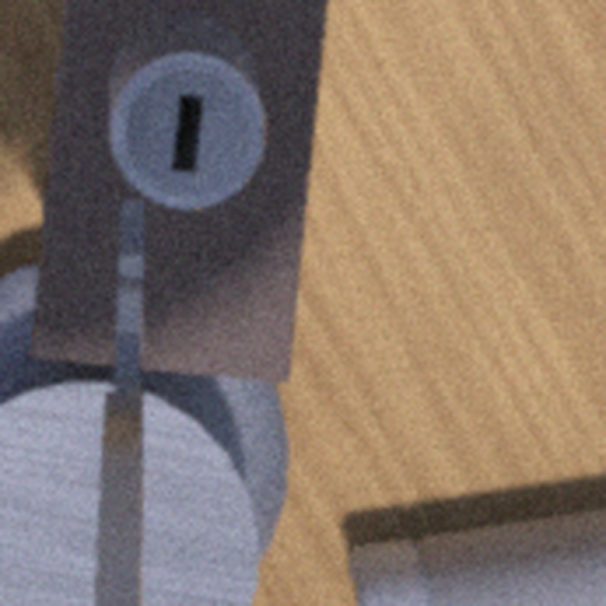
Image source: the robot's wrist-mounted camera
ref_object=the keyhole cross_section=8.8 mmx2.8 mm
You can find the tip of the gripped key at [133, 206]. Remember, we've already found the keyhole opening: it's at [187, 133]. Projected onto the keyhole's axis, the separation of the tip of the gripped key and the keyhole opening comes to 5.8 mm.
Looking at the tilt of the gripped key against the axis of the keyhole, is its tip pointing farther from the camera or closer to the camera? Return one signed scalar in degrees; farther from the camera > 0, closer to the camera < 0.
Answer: -21
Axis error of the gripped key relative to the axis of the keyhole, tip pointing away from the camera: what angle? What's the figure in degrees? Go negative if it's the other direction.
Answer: -21
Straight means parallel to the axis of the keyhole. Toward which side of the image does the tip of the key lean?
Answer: Right
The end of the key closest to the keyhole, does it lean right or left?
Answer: It leans right.
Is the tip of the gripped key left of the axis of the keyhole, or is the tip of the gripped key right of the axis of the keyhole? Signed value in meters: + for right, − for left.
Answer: -0.007
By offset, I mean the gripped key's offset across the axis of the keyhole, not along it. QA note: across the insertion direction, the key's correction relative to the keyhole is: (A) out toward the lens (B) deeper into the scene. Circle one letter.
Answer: A
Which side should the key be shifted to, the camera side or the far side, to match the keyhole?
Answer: The camera side, 3 mm.
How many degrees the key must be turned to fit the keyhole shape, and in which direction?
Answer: 6° clockwise
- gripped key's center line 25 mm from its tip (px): [122, 532]
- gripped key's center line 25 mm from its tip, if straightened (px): [138, 447]
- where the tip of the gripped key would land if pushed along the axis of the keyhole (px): [132, 165]
